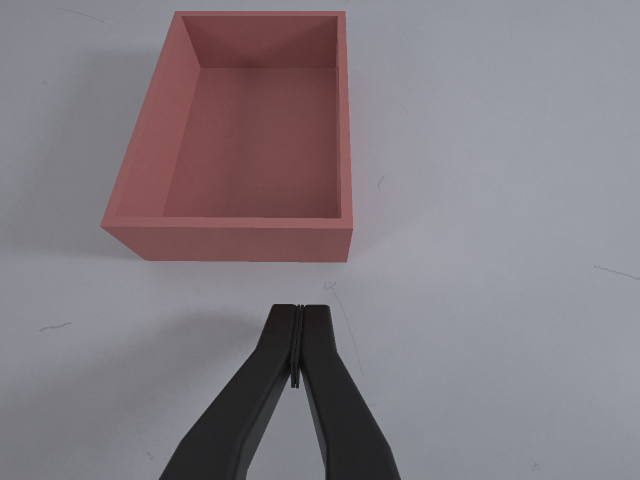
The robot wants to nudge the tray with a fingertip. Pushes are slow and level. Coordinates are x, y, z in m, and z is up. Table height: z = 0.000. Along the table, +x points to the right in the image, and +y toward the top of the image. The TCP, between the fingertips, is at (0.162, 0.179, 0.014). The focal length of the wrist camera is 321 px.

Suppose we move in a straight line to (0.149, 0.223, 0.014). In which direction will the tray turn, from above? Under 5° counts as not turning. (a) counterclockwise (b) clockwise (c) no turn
c

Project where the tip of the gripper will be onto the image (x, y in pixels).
(272, 209)

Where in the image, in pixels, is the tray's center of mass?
(255, 133)

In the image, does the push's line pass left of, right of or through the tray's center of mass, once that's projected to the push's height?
Through it
